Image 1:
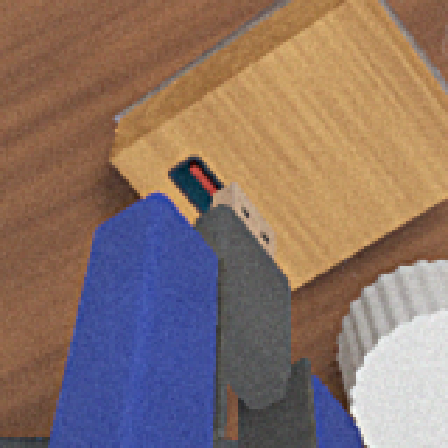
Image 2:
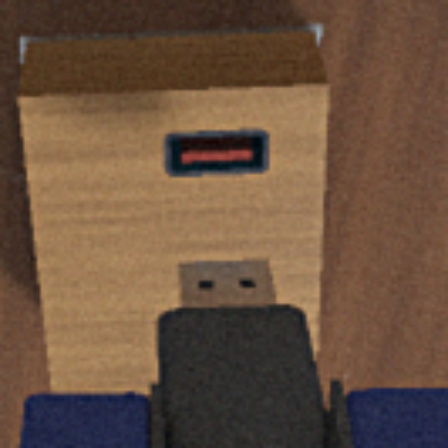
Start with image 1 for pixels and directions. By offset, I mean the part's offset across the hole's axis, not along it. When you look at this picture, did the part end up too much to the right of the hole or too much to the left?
right
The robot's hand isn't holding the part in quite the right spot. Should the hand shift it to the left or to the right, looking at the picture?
It should shift it to the left.
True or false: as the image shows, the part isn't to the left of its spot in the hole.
True
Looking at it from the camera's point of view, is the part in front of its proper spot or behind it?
front
